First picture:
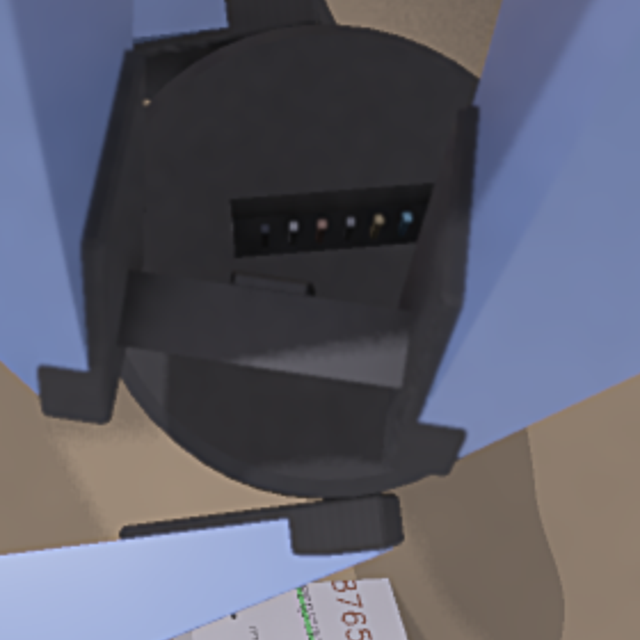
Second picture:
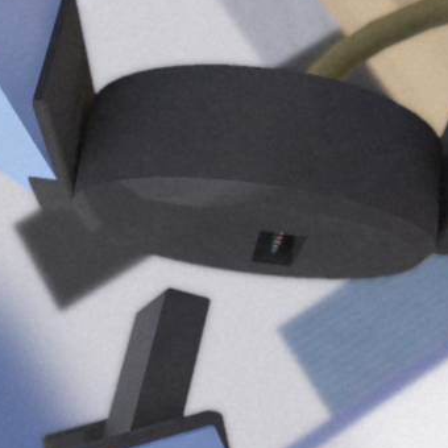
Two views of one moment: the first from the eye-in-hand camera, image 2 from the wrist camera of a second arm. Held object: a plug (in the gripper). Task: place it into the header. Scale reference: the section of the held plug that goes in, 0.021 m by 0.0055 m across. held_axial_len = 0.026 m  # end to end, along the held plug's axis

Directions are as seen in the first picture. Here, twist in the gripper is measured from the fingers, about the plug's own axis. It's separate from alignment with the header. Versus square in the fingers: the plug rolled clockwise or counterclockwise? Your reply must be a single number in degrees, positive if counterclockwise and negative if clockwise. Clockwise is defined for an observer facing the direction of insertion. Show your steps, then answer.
Across its leading end, its midline runs from (275, 366) to (284, 309)
Square in the fingers, that would run from (275, 366) to (284, 309)
So it's rolled about 0°
Final answer: 0

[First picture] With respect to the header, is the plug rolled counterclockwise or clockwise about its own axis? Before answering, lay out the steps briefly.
Across its leading end, its midline runs from (275, 366) to (284, 309)
Matched to the header, that would run from (282, 367) to (277, 309)
So it's rolled about 14° clockwise
Final answer: Clockwise

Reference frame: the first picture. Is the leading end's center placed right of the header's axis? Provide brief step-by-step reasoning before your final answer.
Leading end at (280, 338), header at (337, 220)
Gap along the axis ≈ 10.3 mm
Pushed straight in, it lands at (279, 350)
Its miss has a component of 57.6 px left
Scale that way ≈ 9.7 px/mm
Offset = 57.6 / 9.7 = 5.9 mm
Final answer: No

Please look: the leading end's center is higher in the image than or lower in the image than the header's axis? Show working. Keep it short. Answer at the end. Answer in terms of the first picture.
Leading end at (280, 338), header at (337, 220)
Gap along the axis ≈ 10.3 mm
Pushed straight in, it lands at (279, 350)
Its miss has a component of 131.1 px down in the image
Scale that way ≈ 9.59 px/mm
Offset = 131.1 / 9.59 = 13.7 mm
Final answer: Lower

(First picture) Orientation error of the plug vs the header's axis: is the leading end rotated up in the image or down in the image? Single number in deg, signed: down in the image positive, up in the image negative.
-5

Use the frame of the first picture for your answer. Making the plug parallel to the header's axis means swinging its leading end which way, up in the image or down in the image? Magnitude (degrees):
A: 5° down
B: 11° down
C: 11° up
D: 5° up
A
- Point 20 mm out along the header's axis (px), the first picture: (347, 175)
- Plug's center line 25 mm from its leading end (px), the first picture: (264, 329)
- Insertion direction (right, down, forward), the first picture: [-0.04, 0.12, 0.99]
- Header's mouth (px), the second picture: (277, 250)
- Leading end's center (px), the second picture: (171, 304)
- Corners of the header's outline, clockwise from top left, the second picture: (260, 230), (308, 236), (291, 267), (250, 261)
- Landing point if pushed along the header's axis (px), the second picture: (183, 226)

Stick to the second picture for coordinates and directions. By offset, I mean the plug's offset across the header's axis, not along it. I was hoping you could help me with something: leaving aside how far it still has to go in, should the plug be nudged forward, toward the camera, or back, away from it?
back

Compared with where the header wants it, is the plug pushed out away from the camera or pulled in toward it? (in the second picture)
Pulled in
